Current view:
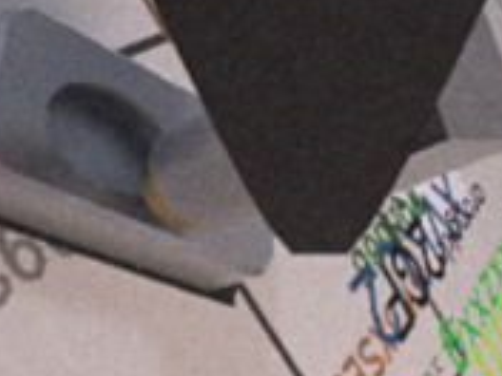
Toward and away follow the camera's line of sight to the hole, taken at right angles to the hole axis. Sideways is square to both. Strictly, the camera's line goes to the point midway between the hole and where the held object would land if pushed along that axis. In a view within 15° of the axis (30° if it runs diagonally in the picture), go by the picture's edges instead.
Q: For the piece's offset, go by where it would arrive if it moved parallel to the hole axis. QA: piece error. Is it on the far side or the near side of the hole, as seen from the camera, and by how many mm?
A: Far side, 7.9 mm

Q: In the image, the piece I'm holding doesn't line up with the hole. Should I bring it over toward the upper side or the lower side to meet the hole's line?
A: upper

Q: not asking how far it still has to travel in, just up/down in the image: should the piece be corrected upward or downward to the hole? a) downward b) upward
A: b

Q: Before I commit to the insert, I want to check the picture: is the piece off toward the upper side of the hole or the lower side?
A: It's off toward the lower side in the picture.

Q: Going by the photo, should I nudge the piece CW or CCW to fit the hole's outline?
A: Nudge it 24° CW.

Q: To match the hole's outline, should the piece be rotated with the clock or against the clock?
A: with

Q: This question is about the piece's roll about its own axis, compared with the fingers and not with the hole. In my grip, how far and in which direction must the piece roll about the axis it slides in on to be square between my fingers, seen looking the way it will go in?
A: 24° clockwise

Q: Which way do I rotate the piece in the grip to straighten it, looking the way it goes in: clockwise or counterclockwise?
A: clockwise
